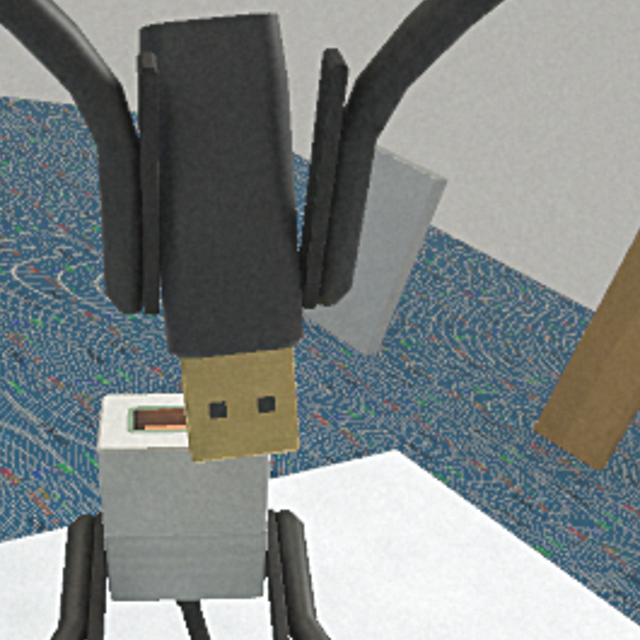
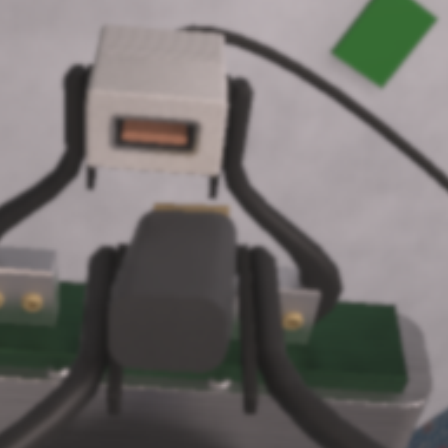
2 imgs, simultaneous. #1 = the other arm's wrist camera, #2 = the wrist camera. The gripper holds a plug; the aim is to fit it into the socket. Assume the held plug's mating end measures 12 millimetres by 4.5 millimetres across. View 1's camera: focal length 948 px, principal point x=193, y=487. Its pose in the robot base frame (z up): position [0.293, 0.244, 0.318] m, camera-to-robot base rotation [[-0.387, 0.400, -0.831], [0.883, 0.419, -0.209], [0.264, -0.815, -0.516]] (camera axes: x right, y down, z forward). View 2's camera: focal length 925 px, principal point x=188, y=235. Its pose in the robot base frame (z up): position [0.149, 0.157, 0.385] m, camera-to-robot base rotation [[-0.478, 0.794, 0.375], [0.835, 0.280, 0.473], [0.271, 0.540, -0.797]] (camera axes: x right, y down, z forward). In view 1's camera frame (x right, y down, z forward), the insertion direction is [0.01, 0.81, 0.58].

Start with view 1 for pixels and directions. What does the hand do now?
Swing the plug's rear end 5° right and 17° towards the camera, pivoting on its leading end. Twist it 4° clockwise, as seen from its rear end. Shift the plug 7.2 mm left and 12.1 mm away from the camera. Then slide it straight in.

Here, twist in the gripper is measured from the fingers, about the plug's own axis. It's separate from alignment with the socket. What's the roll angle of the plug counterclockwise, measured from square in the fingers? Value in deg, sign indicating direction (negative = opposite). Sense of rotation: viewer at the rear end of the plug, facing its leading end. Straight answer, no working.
-1
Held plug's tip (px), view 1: x=243, y=451
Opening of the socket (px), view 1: x=182, y=418
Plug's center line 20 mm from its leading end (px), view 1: x=228, y=270
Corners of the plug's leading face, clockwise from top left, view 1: x=189, y=452, x=292, y=440, x=300, y=451, x=192, y=464
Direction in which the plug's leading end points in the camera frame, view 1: [0.10, 0.94, 0.32]
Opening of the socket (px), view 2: x=154, y=135
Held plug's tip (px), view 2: x=191, y=217
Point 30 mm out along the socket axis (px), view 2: x=144, y=254
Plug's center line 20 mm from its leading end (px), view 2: x=182, y=261
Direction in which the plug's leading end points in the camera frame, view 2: [0.07, -0.32, 0.95]
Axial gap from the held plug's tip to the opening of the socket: 3.1 mm
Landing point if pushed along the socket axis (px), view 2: x=191, y=206
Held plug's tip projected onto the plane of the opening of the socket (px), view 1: x=243, y=474

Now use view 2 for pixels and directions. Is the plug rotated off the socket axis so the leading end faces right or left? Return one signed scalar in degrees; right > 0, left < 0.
4

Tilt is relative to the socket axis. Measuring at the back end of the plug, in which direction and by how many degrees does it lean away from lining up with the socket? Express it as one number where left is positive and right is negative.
+4°
